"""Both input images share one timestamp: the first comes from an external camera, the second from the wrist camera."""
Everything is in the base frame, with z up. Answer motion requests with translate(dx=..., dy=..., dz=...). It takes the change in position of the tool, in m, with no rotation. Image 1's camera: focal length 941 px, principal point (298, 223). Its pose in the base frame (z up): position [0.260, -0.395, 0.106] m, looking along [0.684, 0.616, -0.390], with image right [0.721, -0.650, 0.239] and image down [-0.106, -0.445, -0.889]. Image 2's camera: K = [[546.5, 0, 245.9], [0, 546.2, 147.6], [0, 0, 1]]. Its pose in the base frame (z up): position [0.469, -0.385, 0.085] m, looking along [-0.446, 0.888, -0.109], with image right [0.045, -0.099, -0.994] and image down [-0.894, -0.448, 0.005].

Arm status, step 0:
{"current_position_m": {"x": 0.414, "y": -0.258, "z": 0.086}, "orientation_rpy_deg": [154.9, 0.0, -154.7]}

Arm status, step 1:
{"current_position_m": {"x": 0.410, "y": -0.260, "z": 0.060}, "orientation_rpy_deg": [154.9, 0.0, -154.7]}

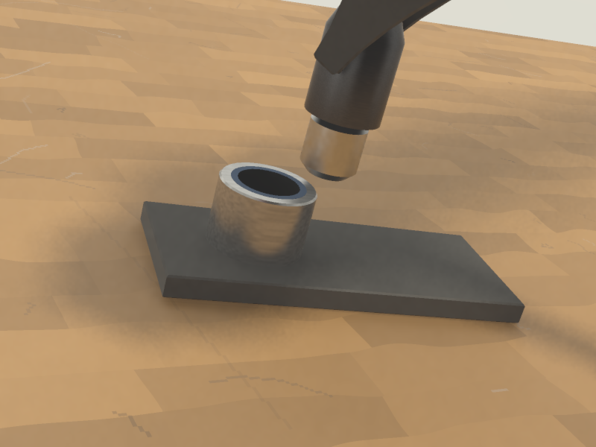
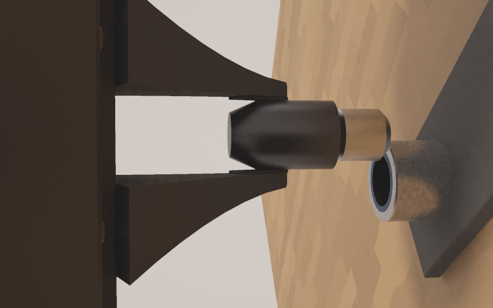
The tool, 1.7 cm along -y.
translate(dx=0.000, dy=-0.017, dz=0.000)
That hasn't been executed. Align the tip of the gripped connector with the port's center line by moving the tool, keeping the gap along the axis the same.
translate(dx=-0.015, dy=0.002, dz=0.000)
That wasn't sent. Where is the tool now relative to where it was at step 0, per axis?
{"x": -0.004, "y": -0.002, "z": -0.026}
